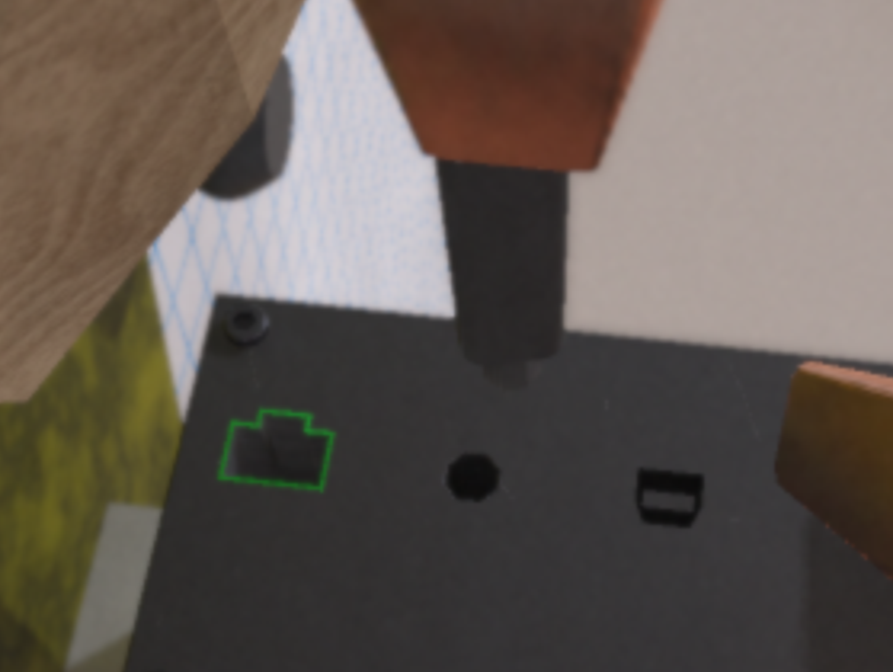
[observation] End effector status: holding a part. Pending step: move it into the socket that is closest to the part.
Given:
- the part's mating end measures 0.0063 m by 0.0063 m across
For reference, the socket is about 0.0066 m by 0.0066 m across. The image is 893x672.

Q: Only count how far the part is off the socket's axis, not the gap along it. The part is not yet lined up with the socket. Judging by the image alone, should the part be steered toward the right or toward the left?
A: Toward the left

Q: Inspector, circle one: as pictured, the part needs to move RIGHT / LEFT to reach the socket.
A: Left

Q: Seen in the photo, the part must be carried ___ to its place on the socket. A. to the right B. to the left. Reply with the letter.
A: B

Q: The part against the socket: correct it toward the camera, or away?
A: away

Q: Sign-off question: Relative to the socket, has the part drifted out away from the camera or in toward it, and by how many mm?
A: In toward the camera, 1.0 mm

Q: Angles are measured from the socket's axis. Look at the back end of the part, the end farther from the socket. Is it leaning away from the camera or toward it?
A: Toward it

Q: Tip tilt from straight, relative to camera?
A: 9° away from the camera.

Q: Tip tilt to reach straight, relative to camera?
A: 9° toward the camera.
